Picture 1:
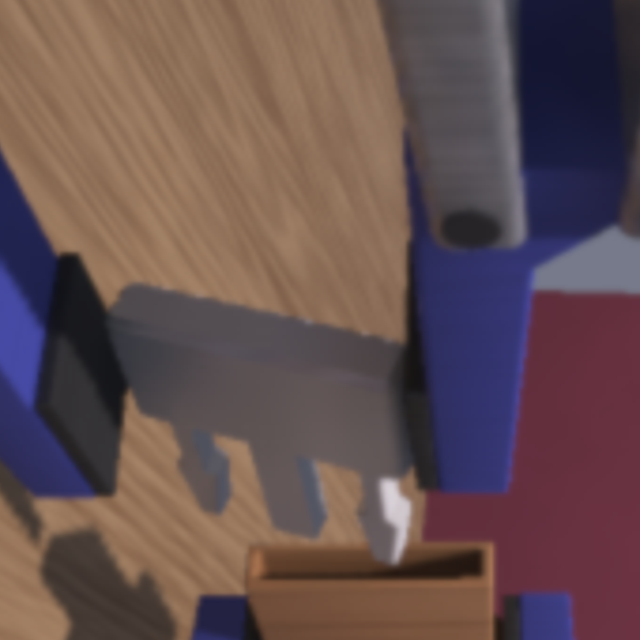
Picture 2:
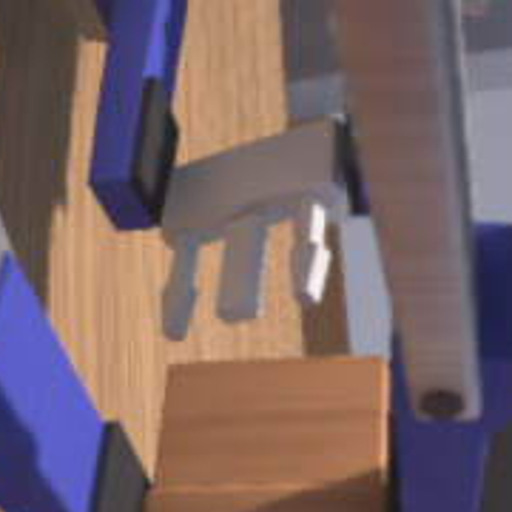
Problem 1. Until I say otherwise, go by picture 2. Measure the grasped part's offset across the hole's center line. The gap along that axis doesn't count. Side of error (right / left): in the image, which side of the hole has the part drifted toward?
Left
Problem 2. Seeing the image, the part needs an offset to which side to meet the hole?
The right
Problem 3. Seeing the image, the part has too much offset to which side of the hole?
The left
